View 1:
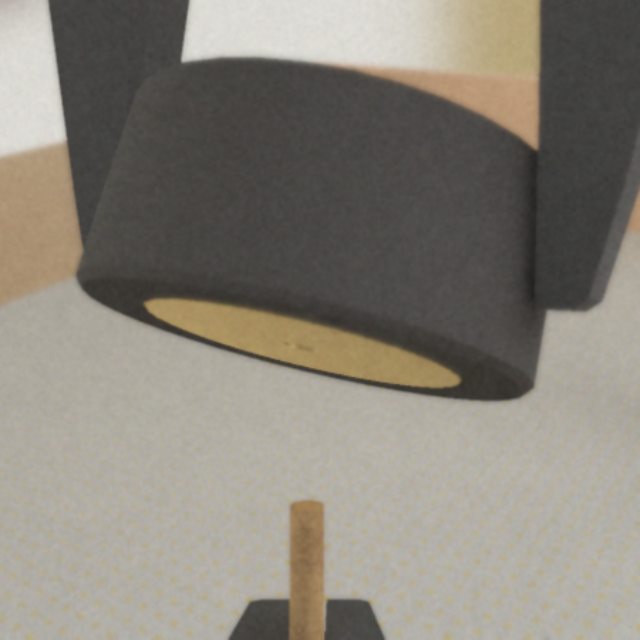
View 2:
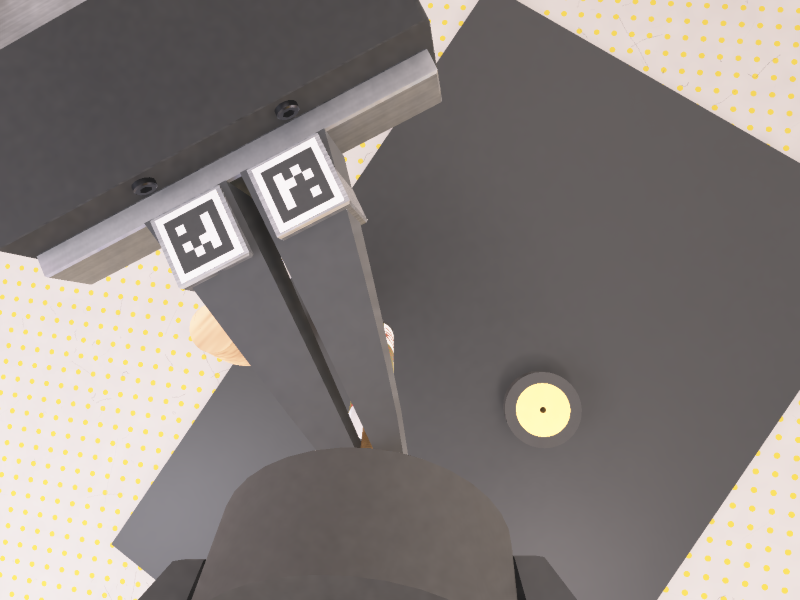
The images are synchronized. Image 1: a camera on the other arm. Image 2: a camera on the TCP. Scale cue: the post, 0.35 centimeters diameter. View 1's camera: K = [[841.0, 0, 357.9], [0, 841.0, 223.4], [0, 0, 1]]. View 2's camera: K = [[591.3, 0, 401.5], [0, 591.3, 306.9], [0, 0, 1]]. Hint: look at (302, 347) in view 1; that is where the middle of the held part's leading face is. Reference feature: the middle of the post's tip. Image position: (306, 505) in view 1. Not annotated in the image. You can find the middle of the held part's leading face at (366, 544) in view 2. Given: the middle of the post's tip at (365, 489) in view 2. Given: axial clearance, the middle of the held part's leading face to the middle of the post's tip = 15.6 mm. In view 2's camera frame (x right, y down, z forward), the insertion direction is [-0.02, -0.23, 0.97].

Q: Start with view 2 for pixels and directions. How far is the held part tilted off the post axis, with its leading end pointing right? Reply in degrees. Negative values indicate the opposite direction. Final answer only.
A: +3

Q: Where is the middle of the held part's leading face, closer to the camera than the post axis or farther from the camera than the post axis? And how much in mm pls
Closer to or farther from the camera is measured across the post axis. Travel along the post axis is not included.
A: 0.6 mm farther

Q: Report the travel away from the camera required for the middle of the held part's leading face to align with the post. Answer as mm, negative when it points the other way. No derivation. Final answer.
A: -0.6

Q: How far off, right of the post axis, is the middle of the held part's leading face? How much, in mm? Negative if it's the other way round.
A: +0.9

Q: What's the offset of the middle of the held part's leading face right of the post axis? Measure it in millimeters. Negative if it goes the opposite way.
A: +0.9

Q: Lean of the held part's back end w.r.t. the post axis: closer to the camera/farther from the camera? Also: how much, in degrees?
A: 21° farther

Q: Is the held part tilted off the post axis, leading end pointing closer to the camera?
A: yes
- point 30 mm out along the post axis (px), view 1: (306, 204)
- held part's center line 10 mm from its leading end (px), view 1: (325, 254)
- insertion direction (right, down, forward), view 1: [0.00, 1.00, -0.01]
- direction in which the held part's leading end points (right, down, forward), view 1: [-0.22, 0.93, -0.28]
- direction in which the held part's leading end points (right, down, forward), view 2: [0.06, -0.55, 0.83]
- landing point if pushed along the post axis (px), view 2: (369, 492)
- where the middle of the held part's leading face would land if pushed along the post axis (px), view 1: (302, 502)

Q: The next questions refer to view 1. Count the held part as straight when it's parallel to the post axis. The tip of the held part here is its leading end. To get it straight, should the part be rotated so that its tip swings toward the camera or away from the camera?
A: Away from the camera

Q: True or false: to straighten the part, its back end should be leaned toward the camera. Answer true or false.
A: true

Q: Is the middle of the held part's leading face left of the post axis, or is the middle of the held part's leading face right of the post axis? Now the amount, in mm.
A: 0.4 mm left

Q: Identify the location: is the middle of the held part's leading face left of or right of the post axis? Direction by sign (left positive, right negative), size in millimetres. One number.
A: +0.4
